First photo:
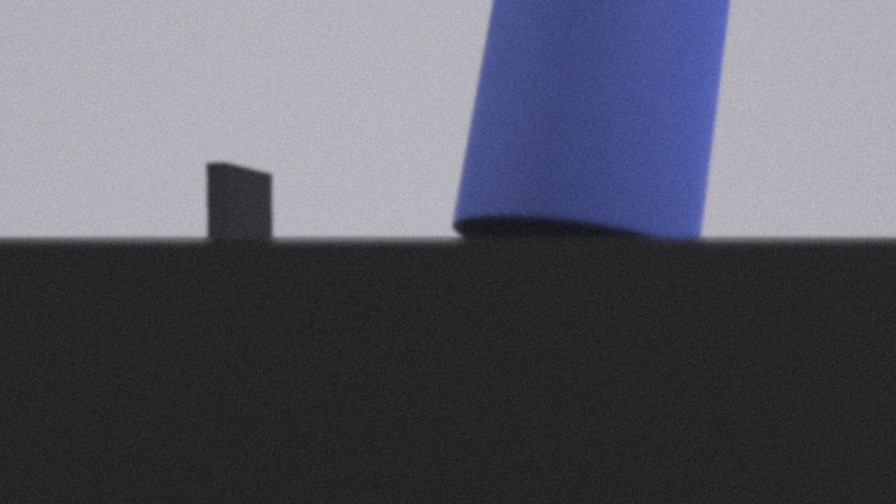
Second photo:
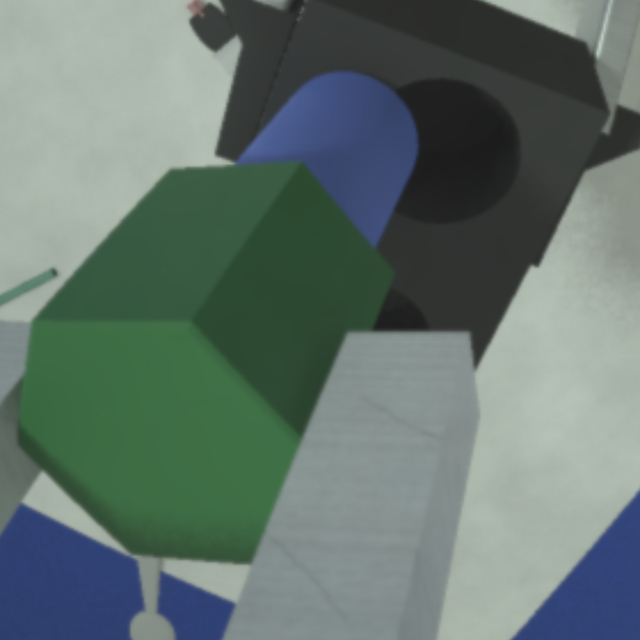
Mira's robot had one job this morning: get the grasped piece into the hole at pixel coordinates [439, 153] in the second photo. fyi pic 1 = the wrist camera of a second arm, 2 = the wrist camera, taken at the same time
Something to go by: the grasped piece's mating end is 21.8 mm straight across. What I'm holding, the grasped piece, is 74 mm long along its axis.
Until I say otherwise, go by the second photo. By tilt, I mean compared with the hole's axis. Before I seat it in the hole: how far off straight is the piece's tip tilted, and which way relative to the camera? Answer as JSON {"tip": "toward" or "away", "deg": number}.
{"tip": "away", "deg": 2}
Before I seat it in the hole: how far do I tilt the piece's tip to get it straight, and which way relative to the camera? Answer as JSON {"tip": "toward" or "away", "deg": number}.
{"tip": "toward", "deg": 2}
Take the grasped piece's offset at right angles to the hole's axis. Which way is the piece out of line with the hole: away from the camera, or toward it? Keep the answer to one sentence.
It is out of line toward the camera.
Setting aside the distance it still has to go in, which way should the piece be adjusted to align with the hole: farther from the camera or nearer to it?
Farther
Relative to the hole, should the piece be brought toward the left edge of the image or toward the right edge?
It should be brought toward the right edge.
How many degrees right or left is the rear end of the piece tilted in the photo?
10° left.
